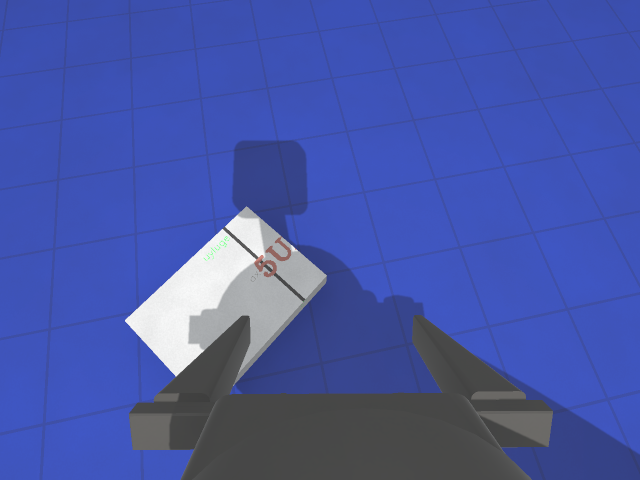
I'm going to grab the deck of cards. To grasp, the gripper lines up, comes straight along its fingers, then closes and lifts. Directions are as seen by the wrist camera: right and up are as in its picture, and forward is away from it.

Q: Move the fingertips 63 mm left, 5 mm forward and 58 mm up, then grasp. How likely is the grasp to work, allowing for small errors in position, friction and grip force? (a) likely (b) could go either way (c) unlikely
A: c

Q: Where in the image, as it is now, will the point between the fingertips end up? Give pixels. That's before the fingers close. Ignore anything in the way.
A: (206, 211)

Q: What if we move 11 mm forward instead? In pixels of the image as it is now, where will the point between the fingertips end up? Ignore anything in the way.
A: (330, 323)

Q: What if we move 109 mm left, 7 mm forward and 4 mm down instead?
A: (119, 333)

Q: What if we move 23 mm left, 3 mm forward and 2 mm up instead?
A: (286, 324)

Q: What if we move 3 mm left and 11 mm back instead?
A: (325, 335)

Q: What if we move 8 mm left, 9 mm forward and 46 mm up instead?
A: (316, 236)
